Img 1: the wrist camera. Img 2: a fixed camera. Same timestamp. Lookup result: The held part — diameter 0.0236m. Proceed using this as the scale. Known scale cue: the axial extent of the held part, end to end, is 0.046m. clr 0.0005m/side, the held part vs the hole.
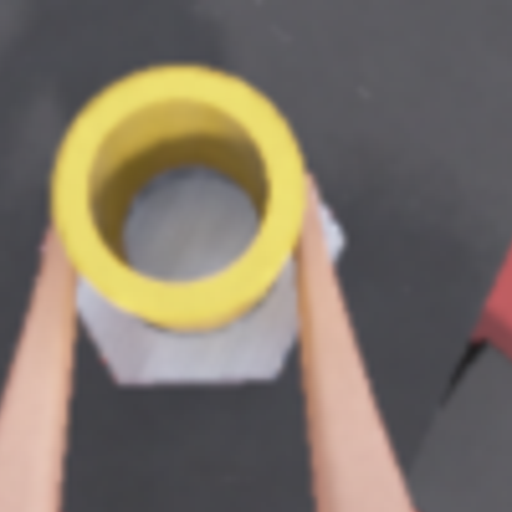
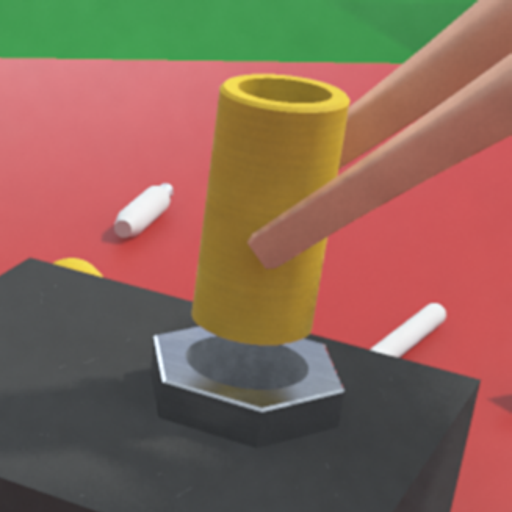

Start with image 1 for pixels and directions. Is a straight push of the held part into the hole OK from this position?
Yes. It's lined up and straight, so guide it straight in.
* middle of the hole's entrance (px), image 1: x=192, y=242
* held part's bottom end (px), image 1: x=191, y=234
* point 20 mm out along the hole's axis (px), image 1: x=186, y=227
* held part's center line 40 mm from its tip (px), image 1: x=180, y=196
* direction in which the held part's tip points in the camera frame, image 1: [0.02, 0.30, 0.95]
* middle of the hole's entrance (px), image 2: x=246, y=361
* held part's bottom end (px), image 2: x=251, y=319
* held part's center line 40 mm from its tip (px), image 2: x=280, y=121
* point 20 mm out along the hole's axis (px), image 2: x=260, y=268
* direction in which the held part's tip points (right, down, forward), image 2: [-0.06, 0.89, 0.45]
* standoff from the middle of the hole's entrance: 9.1 mm
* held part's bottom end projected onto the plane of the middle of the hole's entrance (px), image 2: x=245, y=360
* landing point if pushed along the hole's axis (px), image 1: x=193, y=240
